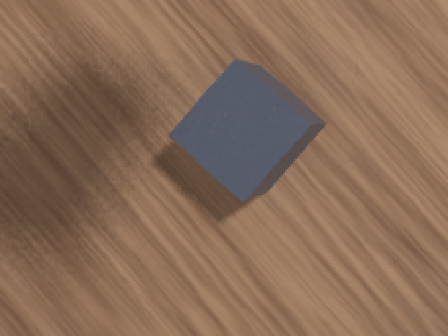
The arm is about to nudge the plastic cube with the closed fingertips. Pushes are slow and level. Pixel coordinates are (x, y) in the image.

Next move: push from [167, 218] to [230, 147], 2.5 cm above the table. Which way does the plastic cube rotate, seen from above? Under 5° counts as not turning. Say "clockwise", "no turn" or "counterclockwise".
no turn
